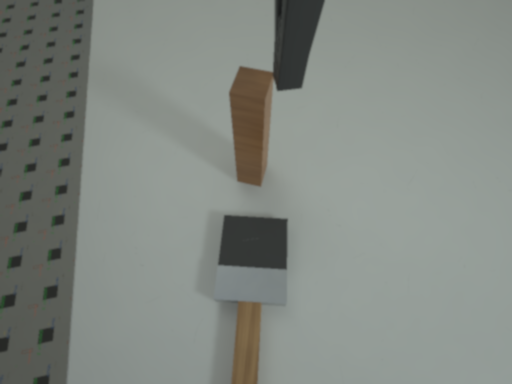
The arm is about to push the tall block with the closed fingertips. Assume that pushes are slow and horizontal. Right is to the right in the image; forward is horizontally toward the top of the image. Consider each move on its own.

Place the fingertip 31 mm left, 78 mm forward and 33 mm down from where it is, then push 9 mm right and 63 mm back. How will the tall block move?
It starts to tip over.

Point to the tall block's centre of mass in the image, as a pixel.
(252, 136)

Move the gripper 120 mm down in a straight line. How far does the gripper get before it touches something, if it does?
About 63 mm

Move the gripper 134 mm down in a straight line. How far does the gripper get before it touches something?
About 64 mm

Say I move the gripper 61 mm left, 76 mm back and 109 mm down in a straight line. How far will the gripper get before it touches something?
All the way
